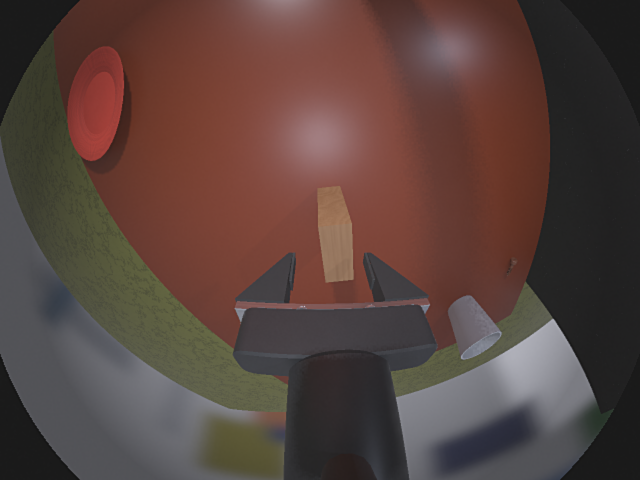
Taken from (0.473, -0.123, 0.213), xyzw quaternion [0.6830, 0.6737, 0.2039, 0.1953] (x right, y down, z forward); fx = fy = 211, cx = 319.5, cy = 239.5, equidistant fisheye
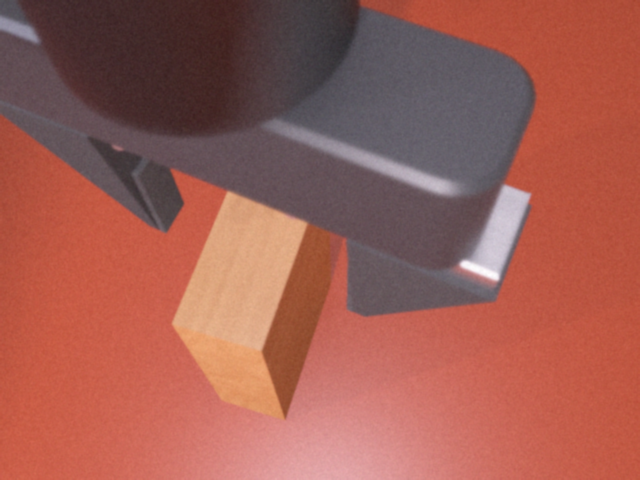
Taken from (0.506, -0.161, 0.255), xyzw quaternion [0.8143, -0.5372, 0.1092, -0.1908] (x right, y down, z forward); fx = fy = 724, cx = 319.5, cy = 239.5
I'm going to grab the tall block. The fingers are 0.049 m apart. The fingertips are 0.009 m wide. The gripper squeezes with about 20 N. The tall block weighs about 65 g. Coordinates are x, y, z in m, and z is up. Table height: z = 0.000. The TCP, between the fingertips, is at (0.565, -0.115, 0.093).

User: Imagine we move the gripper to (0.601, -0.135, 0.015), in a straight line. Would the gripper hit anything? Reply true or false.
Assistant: true

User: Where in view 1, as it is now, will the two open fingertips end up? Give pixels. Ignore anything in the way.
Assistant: (286, 240) and (329, 240)
